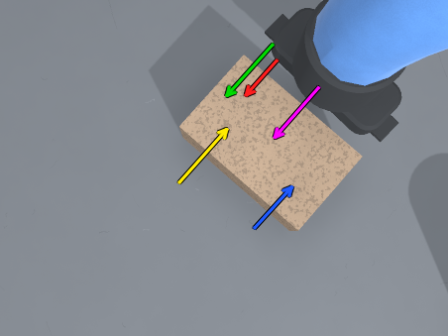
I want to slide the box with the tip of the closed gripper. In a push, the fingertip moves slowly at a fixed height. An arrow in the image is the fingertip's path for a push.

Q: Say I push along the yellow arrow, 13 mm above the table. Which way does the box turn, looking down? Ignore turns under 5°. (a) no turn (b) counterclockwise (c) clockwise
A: c
